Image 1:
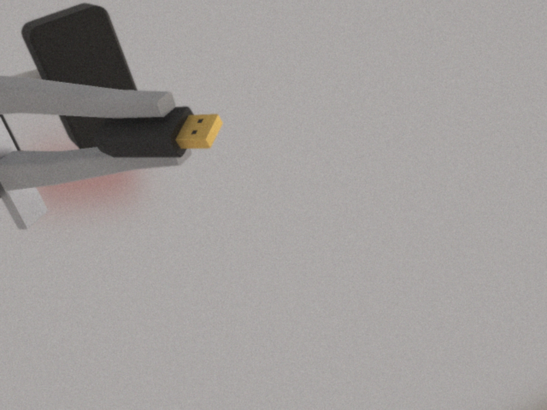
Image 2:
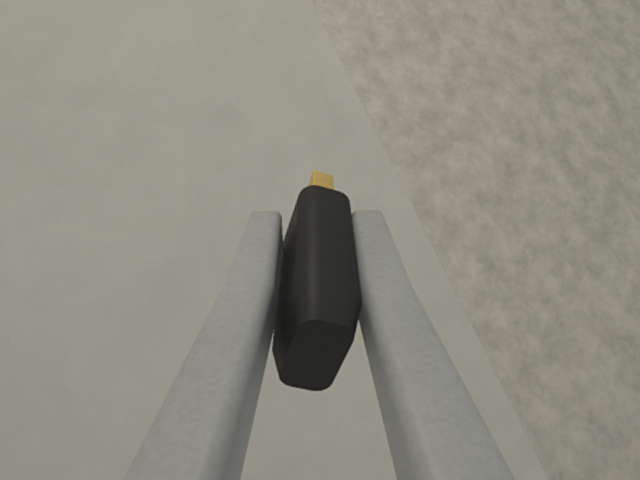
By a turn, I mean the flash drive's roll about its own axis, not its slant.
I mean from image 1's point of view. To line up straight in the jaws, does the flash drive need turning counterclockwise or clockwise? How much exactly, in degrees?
Clockwise, 18 degrees
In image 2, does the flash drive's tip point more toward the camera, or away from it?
Away
